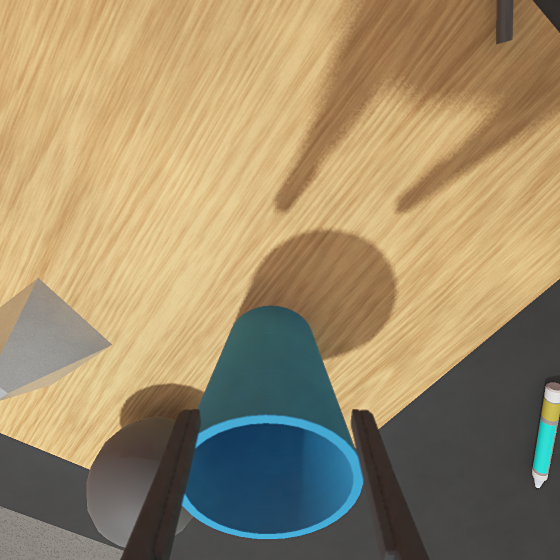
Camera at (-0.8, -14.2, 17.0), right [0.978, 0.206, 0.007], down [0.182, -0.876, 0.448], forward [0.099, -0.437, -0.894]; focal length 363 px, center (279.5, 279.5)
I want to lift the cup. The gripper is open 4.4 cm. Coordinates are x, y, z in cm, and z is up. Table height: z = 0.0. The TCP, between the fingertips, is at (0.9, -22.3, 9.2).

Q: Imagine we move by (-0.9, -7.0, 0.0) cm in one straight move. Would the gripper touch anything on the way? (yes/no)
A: no

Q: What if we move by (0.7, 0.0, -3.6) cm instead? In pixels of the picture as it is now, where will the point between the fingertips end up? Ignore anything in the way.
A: (294, 345)

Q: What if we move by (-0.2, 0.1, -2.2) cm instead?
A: (270, 364)
